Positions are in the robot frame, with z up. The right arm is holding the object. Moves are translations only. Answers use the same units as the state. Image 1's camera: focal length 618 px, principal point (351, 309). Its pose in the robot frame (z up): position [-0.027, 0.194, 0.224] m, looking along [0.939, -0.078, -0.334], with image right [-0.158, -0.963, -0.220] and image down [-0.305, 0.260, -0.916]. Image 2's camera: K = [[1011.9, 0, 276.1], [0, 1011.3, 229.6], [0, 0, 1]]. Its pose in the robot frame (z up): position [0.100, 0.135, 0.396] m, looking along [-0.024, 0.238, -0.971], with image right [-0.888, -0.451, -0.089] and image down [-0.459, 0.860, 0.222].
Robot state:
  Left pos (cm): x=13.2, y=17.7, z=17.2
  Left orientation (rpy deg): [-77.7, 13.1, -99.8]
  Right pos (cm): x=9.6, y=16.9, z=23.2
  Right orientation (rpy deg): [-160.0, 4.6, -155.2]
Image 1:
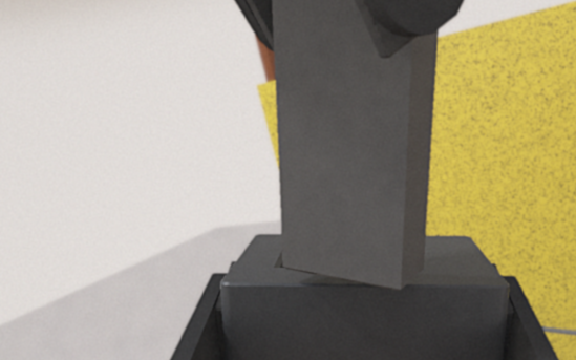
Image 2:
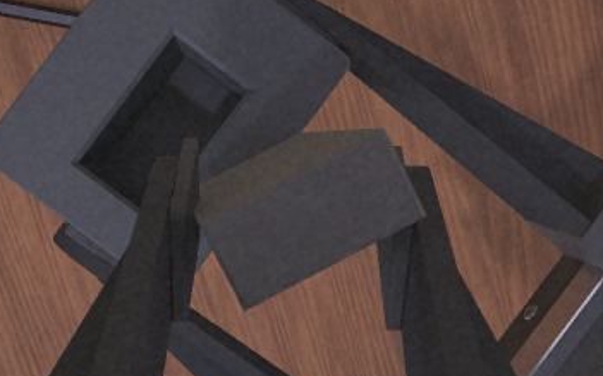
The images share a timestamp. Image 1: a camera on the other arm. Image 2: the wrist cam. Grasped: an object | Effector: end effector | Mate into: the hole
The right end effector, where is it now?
x=9.6, y=16.9, z=23.2

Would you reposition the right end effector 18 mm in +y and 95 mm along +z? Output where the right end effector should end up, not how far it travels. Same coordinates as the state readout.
x=9.6, y=18.7, z=32.7
